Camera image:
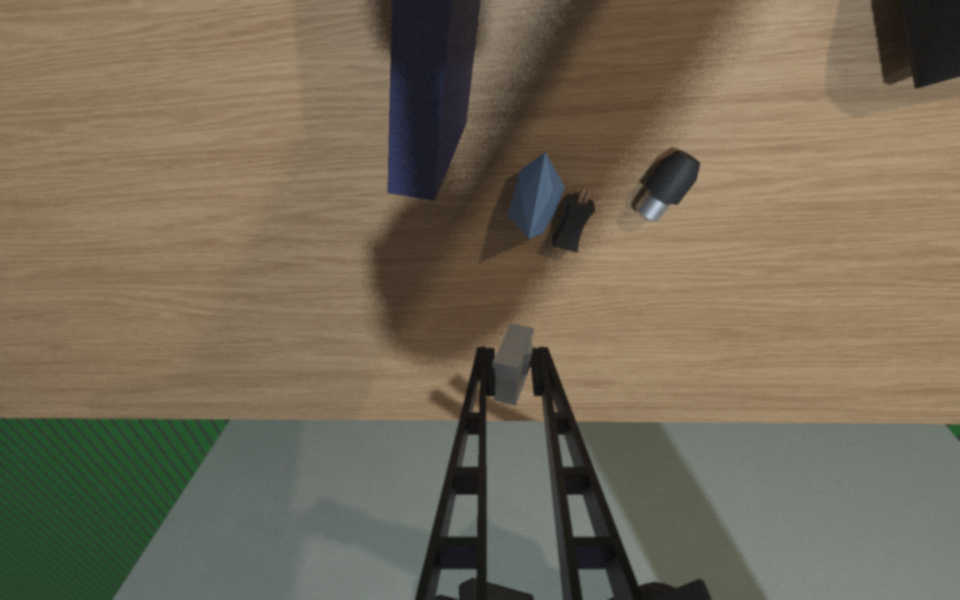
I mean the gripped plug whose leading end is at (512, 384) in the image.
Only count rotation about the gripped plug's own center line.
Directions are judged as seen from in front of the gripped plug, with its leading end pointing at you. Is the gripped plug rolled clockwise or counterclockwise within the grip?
Counterclockwise
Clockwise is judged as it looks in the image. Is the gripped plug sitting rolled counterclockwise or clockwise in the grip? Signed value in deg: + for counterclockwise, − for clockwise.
-19
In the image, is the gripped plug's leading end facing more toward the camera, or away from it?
Away
